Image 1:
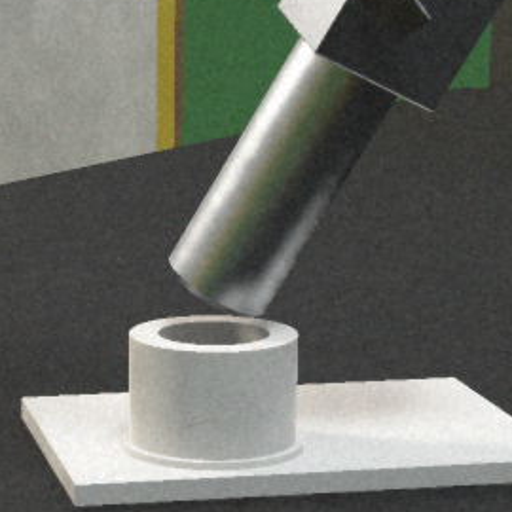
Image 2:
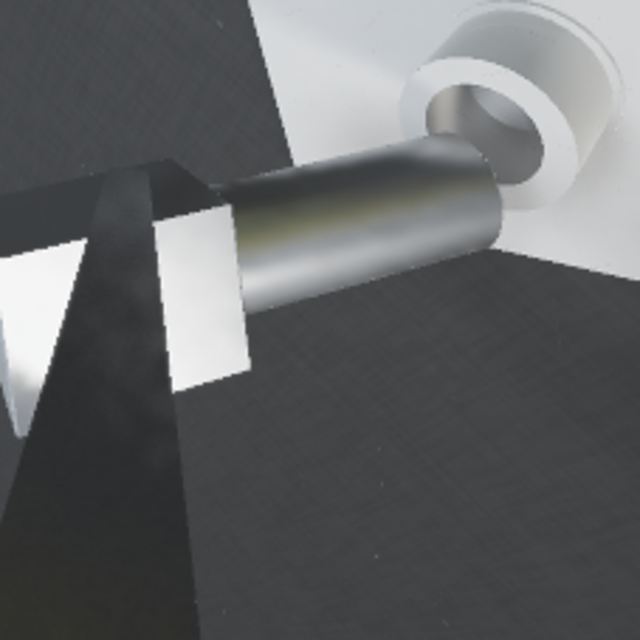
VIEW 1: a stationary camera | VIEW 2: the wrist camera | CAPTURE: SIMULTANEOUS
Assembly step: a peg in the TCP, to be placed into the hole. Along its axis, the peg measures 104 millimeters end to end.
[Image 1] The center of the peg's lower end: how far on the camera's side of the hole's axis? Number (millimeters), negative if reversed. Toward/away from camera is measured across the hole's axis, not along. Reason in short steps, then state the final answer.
Image 1: tip at [212, 291], hole at [213, 333]
Image 2: tip at [467, 187], hole at [481, 135]
Let g be the gap along the axis, d the offset away from image 1's camera, and s the offset to the right in image 1
s ≈ -0.3 mm
In image 1 it looks 9.4 mm out along the axis: 0.98 g + 0.22 d = 9.4
In image 2 it looks 11.0 mm out along the axis: 0.64 g + 0.7 d + 0.31 s = 11.0
Solving: g = 7.6 mm, d = 8.9 mm
Answer: -8.9
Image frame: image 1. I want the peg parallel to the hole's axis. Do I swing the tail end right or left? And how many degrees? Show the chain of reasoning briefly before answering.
Tip at [212, 291]
50 mm back along its center line: [328, 100]
If it were straight, that would be at [215, 66]
The difference has a component of 113.1 px right
At about 4.61 px/mm, that's 113.1 / 4.61 = 24.5 mm
Its tail end leans asin(24.5 / 50) = 29° that way, so its tip points left
Answer: 29° left
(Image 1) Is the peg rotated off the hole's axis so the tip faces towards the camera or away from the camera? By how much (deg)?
7° away
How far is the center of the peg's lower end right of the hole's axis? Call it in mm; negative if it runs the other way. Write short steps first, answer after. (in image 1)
Tip at [212, 291], hole at [213, 333]
Gap along the axis ≈ 7.7 mm
Pushed straight in, it lands at [212, 324]
Its miss has a component of 1.5 px left
Scale that way ≈ 4.48 px/mm
Offset = 1.5 / 4.48 = 0.3 mm
Answer: -0.3
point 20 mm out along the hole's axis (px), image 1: [214, 244]
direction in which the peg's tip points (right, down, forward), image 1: [-0.47, 0.81, 0.36]
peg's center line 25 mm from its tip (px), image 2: [365, 213]
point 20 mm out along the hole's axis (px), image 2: [443, 186]
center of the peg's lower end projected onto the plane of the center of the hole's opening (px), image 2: [481, 168]
